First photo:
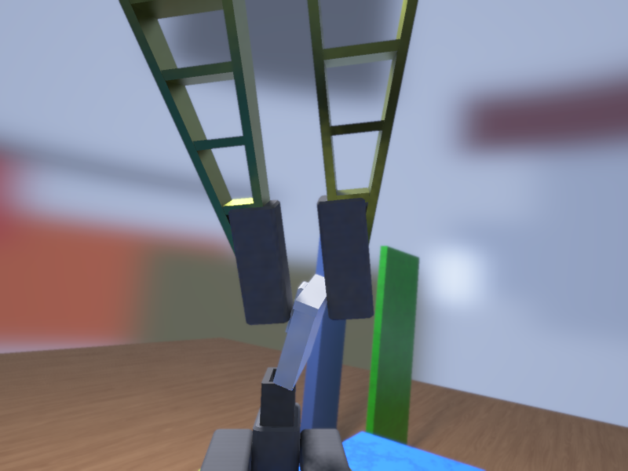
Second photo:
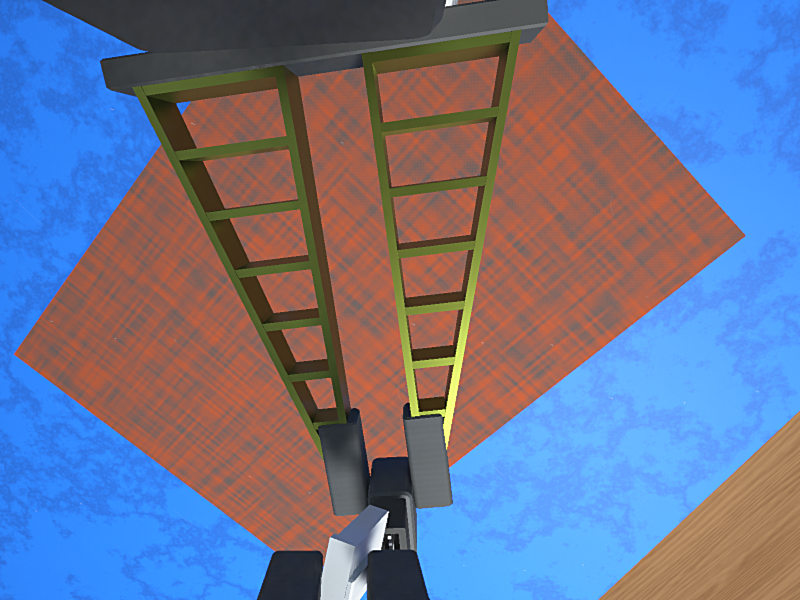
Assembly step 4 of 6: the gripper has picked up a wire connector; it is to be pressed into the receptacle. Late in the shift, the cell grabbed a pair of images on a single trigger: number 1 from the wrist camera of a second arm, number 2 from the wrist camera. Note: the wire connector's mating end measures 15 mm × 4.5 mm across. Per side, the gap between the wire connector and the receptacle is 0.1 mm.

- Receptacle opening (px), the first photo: [280, 374]
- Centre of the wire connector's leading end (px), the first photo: [292, 369]
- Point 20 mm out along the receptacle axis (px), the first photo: [283, 295]
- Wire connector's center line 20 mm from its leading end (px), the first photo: [315, 294]
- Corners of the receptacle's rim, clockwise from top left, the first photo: [273, 368], [290, 369], [288, 382], [268, 381]
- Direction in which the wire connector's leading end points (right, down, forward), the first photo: [-0.27, 0.92, 0.29]
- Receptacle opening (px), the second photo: [391, 559]
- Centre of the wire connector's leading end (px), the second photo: [372, 541]
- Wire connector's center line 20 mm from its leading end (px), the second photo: [335, 584]
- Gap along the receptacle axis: 3 mm
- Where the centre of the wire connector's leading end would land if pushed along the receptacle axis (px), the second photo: [373, 529]
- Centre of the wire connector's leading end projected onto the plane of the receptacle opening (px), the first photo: [291, 384]
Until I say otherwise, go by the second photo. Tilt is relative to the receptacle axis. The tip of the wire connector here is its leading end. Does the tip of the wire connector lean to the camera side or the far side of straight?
It leans to the far side, by 23°.
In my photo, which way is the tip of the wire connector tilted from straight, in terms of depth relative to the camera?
Away from the camera
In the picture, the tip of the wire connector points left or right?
right
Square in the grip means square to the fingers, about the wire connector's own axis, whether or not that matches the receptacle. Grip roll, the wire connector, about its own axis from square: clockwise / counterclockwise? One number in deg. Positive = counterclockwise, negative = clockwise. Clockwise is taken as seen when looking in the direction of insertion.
-10
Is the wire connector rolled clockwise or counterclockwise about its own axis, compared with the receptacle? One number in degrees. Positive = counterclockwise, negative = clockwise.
-13
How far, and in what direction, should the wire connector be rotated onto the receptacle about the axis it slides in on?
13 degrees counterclockwise
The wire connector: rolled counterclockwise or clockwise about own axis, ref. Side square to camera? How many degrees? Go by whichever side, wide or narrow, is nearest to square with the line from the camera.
Counterclockwise, 28°
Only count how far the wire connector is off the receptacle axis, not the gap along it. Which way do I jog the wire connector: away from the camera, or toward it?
away
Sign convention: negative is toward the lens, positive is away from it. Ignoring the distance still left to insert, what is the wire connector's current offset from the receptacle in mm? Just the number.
-9
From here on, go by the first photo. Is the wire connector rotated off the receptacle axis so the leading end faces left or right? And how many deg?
Left, 13°
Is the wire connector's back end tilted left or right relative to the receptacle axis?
Right
